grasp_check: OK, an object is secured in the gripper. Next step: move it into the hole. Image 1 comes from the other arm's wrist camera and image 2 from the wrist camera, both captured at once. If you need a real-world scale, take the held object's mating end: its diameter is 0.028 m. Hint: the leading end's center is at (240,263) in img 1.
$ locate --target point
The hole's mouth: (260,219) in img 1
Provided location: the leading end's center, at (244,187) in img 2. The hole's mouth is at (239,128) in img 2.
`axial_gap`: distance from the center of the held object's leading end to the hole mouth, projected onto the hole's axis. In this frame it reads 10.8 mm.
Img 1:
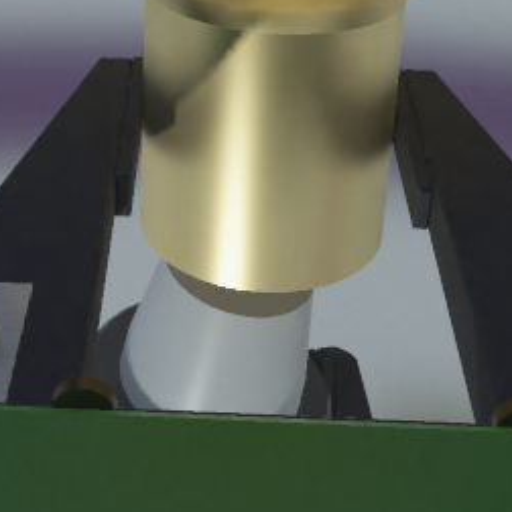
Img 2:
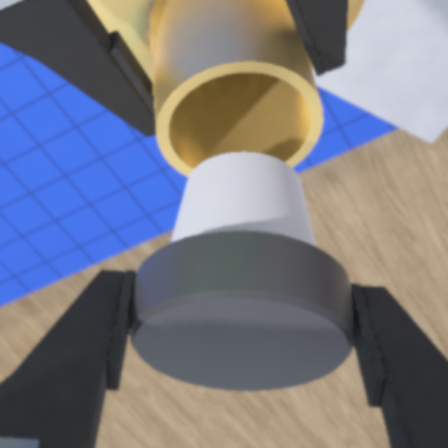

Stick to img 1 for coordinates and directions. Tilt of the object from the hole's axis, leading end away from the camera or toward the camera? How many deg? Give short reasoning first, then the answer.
Leading end at (240,263)
20 mm back along its center line: (212,367)
If it were straight, that would be at (234,376)
The difference has a component of 5.4 px away from the camera
At about 4.35 px/mm, that's 5.4 / 4.35 = 1.2 mm
Its back end leans asin(1.2 / 20) = 3° that way, so its leading end points toward the camera
So: Toward, 3°
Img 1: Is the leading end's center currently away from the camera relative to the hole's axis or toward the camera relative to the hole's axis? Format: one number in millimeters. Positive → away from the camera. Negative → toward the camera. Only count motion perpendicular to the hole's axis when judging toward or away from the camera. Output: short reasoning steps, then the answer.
Img 1: leading end at (240,263), hole at (260,219)
Img 2: leading end at (244,187), hole at (239,128)
Let g be the gap along the axis, d the offset away from img 1's camera, and s the offset to the right in img 1
s ≈ -2.6 mm
In img 1 it looks 6.6 mm out along the axis: 0.85 g - 0.52 d - 0.01 s = 6.6
In img 2 it looks 11.6 mm out along the axis: 0.68 g + 0.7 d - 0.21 s = 11.6
Solving: g = 10.9 mm, d = 5.2 mm
So: 5.2
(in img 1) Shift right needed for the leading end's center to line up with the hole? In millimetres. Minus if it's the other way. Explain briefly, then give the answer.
Leading end at (240,263), hole at (260,219)
Gap along the axis ≈ 10.8 mm
Pushed straight in, it lands at (243,199)
Its miss has a component of 18.5 px left
Scale that way ≈ 7.05 px/mm
Offset = 18.5 / 7.05 = 2.6 mm
So: 2.6
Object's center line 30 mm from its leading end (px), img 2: (241,323)
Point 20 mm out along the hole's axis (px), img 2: (251,201)
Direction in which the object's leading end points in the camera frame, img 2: [0.06, -0.83, 0.56]
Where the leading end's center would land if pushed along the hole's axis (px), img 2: (238,149)
